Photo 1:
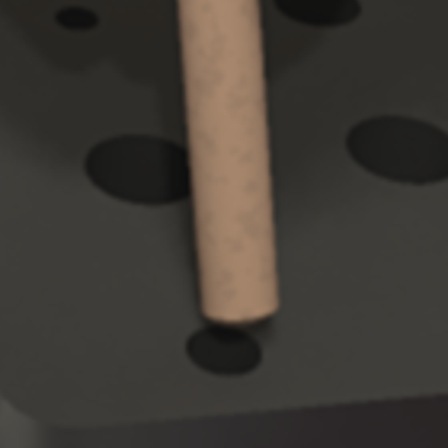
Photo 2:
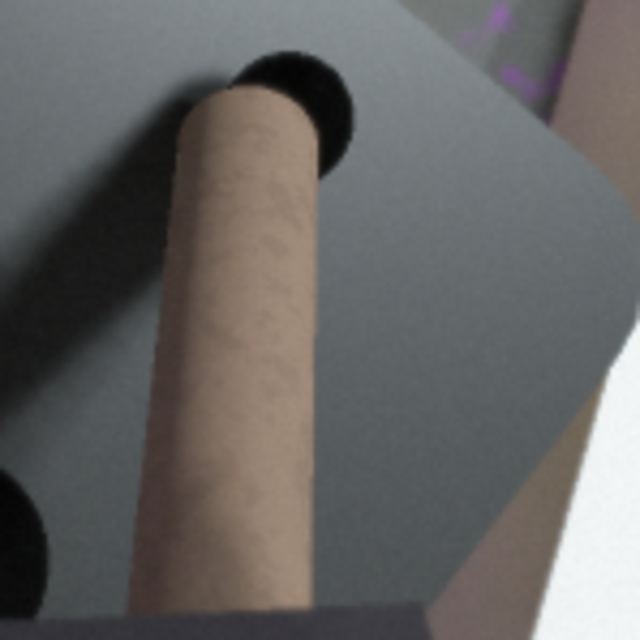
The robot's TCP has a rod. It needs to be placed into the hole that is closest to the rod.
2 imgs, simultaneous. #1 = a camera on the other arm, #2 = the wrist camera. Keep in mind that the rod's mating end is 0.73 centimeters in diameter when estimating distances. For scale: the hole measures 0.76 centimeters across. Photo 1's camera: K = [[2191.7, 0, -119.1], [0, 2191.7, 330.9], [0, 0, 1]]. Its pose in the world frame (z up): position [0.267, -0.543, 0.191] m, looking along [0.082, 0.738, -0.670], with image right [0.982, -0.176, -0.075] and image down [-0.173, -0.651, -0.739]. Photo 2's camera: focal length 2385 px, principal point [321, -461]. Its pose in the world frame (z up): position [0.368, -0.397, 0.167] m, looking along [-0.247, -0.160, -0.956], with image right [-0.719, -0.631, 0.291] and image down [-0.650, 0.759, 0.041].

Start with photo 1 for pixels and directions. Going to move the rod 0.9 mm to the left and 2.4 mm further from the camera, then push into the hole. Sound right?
Not yet. That move goes the wrong way. Tilt the rod's back end 14° to the right and 20° nearer to the camera, pivoting on its tip. Shift the rod 0.9 mm to the left and 2.4 mm nearer to the camera. Then slide it straight in.
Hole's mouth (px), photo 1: [223, 350]
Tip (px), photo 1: [240, 315]
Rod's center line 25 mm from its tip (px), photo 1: [222, 63]
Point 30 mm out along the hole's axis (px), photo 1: [272, 97]
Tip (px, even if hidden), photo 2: [248, 137]
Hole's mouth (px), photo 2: [286, 121]
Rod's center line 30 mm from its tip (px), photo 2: [221, 553]
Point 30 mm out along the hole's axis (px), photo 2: [422, 266]
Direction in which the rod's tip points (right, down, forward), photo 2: [0.01, -0.33, 0.94]
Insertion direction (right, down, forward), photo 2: [-0.20, 0.04, 0.98]
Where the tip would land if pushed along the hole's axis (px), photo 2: [239, 126]
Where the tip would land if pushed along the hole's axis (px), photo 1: [236, 336]
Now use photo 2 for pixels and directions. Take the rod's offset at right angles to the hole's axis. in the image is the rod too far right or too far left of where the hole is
too far left
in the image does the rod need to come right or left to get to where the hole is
right
